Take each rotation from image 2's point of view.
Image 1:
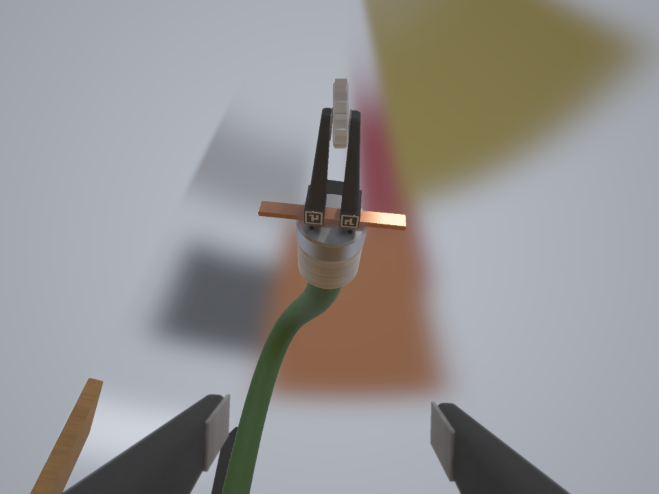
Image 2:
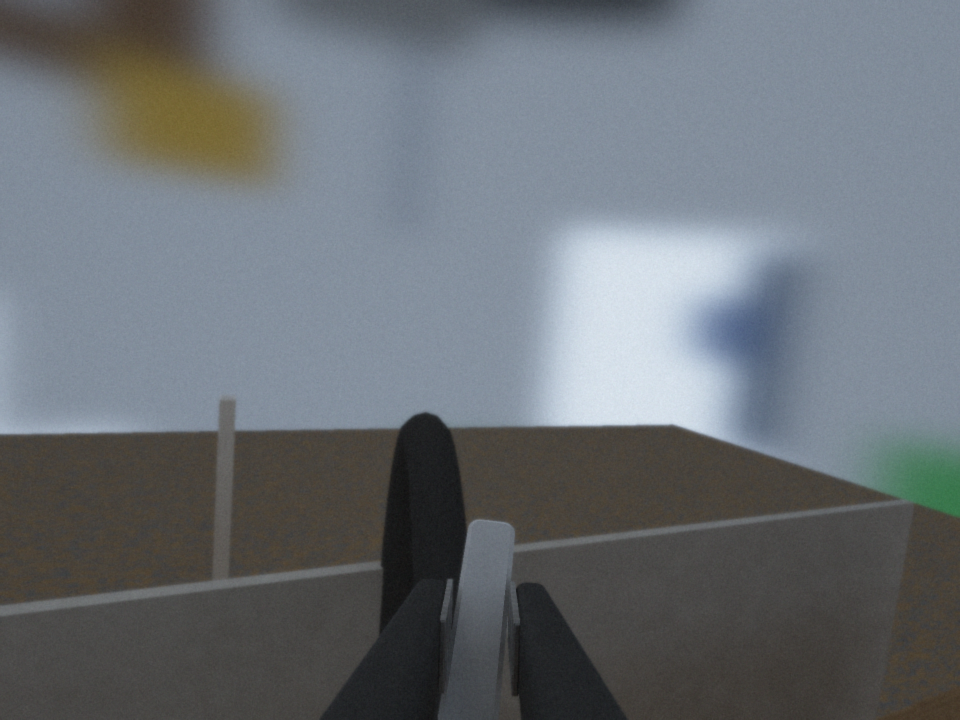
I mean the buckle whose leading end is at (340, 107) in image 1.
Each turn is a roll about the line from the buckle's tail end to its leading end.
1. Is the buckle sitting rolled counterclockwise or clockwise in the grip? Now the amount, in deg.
6 degrees clockwise
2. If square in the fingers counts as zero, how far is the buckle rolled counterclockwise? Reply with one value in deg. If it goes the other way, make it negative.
-6
